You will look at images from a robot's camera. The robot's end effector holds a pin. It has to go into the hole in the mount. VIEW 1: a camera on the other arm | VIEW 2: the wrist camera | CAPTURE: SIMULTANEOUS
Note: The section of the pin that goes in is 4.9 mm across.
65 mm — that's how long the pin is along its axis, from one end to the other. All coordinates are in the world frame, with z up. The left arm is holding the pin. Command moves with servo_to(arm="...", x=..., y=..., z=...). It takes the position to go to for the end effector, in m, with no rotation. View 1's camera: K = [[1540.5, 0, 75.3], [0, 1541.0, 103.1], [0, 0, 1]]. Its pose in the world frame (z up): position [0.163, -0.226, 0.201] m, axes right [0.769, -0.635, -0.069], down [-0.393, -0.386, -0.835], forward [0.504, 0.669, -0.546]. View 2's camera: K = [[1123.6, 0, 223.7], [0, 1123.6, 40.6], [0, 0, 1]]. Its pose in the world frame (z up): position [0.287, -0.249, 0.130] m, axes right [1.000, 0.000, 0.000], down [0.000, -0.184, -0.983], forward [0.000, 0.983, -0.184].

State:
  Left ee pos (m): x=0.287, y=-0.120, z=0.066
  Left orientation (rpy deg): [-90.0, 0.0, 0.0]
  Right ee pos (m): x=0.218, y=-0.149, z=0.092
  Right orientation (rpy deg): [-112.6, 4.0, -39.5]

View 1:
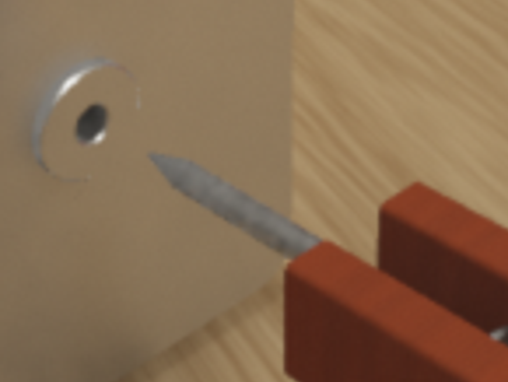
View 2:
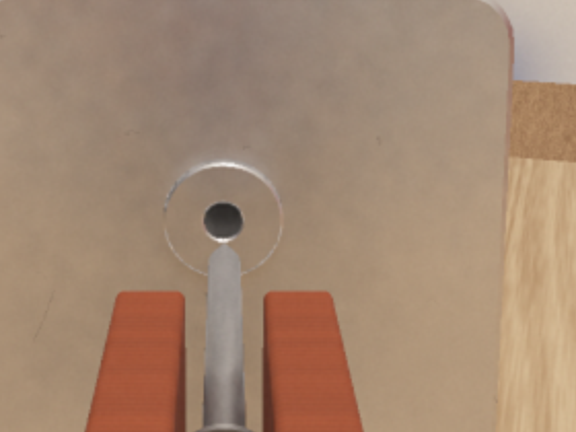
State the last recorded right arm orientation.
[-112.6, 4.0, -39.5]
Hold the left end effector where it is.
servo_to(arm="left", x=0.287, y=-0.120, z=0.066)
